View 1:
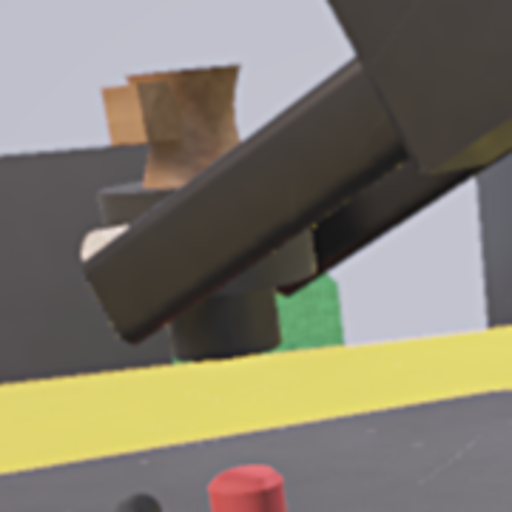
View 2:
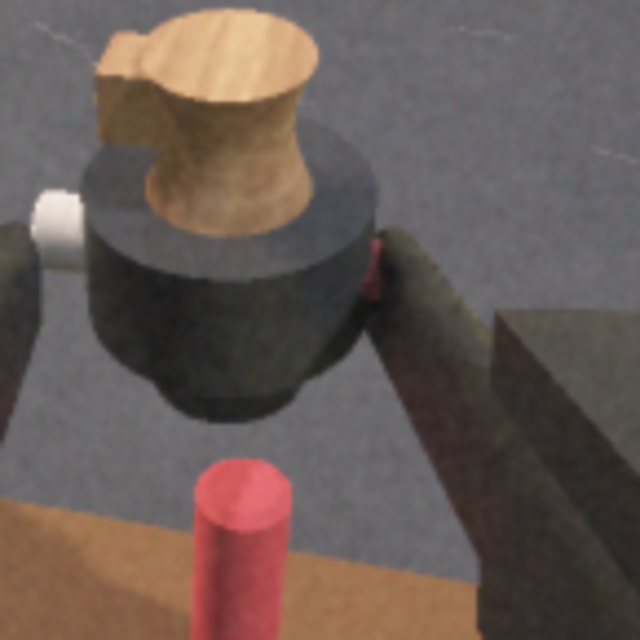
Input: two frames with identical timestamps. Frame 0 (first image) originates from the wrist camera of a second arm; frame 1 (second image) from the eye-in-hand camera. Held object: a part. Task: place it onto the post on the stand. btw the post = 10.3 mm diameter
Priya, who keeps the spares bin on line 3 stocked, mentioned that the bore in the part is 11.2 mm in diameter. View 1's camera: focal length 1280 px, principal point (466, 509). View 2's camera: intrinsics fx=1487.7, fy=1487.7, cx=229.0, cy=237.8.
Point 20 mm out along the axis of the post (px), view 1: (225, 334)
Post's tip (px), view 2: (244, 485)
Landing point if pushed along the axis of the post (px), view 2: (222, 498)
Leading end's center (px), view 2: (228, 372)
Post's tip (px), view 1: (244, 474)
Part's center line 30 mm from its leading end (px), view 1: (191, 120)
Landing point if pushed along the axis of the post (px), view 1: (246, 479)
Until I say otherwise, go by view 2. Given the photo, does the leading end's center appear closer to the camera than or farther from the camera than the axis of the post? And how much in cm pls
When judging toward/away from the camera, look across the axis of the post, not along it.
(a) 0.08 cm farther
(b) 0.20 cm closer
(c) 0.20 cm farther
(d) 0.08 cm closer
b
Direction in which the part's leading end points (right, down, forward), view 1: [0.10, 0.94, 0.32]
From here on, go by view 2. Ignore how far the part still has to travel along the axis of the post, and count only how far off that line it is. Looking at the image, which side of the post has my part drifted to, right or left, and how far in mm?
Left, 2.3 mm
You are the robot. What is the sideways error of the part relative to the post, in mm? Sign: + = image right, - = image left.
-2.3 mm
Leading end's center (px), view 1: (228, 350)
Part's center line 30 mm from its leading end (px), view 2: (228, 116)
